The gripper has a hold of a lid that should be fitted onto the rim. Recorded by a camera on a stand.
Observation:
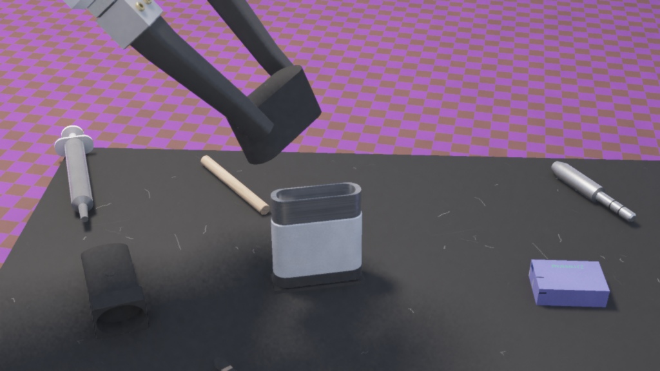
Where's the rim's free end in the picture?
[316, 191]
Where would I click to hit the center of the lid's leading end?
[285, 136]
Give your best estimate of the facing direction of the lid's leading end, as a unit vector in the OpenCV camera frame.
[0.37, 0.81, 0.45]
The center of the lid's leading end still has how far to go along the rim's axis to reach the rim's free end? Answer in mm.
33.6 mm
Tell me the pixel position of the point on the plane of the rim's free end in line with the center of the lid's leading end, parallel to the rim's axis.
[288, 194]
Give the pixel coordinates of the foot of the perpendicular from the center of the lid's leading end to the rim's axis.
[315, 134]
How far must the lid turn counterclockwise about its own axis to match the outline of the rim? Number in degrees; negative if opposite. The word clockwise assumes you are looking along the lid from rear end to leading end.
-40
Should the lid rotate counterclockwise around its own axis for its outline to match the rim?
no
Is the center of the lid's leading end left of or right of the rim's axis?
left
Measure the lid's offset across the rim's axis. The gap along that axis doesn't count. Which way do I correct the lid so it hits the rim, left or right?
right
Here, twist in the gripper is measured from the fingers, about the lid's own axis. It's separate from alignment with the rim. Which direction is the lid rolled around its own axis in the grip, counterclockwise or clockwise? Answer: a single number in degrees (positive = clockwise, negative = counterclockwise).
26
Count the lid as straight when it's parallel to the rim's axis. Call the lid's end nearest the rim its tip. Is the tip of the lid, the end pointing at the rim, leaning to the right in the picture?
Yes
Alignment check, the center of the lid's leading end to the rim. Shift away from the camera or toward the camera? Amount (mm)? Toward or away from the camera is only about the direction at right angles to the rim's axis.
1.7 mm away
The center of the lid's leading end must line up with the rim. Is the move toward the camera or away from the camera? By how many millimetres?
1.7 mm away
